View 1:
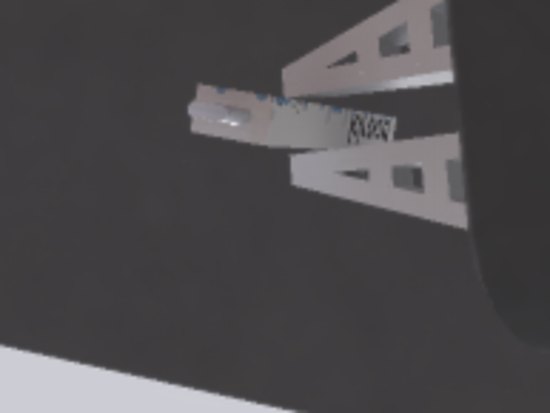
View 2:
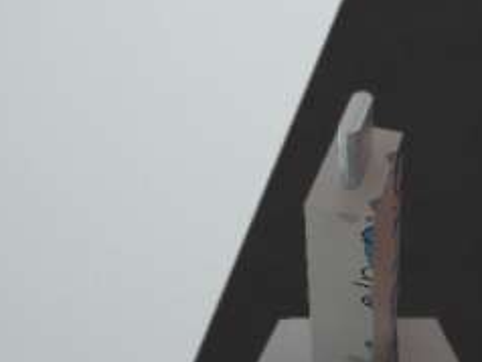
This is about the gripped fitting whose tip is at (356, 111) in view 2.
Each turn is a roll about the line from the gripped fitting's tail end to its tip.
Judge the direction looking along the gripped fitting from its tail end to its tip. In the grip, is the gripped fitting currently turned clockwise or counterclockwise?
counterclockwise

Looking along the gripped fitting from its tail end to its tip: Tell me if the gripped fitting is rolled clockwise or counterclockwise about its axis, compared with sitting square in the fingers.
counterclockwise

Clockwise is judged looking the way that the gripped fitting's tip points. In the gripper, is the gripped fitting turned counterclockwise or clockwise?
counterclockwise

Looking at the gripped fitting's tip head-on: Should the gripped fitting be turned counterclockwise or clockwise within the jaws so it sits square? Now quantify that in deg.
counterclockwise, 16°
